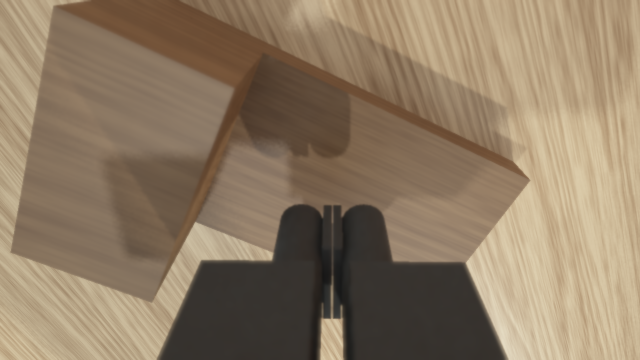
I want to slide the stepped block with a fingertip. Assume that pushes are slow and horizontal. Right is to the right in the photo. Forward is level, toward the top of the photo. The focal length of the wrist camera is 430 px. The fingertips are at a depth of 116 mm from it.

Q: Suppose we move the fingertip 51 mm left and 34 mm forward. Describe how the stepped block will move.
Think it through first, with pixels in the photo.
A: The push goes from [332, 238] to [118, 114].
In the photo, it goes mostly left.
The center of mass is at [247, 161]. Projected to the push's height, it's at [236, 185].
The push's line passes through the center of mass.
Pushing left, through the center of mass, slides it with almost no turn.
Answer: It slides along with almost no turn.

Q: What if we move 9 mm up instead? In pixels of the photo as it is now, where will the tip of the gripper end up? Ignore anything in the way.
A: [332, 260]

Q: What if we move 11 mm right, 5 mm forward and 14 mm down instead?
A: [370, 198]

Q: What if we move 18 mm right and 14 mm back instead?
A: [396, 281]

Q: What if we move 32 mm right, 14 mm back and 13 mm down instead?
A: [436, 254]

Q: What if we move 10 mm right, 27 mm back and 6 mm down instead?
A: [362, 299]
